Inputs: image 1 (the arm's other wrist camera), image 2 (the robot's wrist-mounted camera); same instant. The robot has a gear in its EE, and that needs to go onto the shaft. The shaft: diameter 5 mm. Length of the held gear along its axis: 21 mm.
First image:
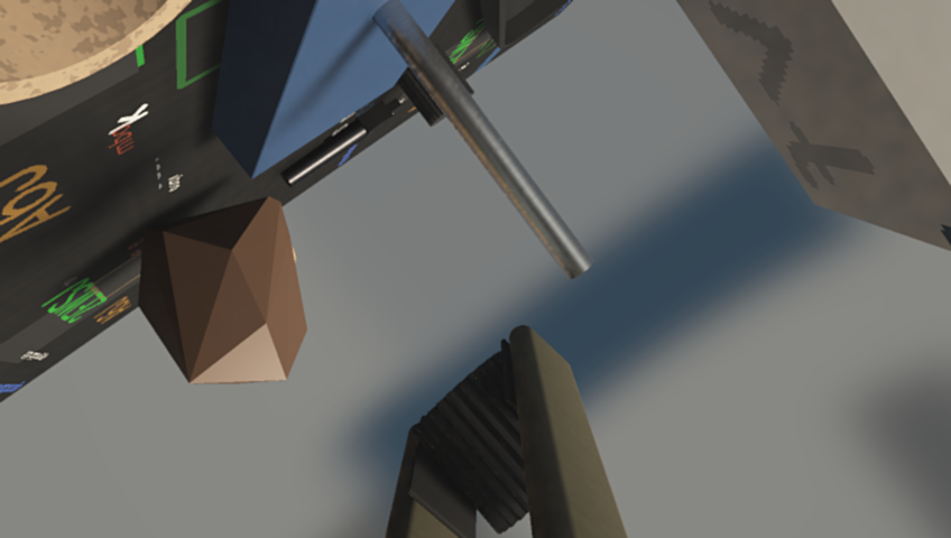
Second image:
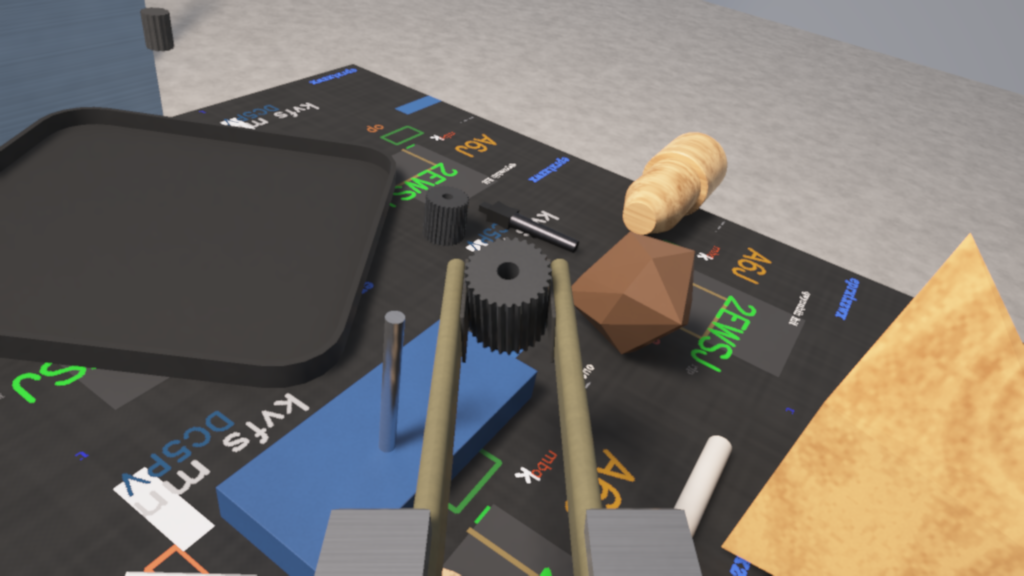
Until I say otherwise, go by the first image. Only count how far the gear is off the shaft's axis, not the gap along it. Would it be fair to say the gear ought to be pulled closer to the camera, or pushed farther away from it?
pulled
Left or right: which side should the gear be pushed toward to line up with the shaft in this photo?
right
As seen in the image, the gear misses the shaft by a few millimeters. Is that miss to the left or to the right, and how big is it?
To the left, 28.4 mm
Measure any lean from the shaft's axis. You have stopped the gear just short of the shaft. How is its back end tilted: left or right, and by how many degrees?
Right, 5.1°
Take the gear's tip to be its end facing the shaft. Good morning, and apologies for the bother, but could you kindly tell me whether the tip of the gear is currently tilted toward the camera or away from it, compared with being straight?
Away
